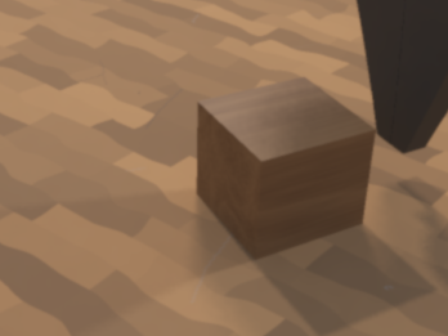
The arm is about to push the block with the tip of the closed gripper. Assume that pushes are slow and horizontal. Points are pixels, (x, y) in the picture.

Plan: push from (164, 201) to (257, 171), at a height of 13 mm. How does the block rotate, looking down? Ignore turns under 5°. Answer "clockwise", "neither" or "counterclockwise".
neither
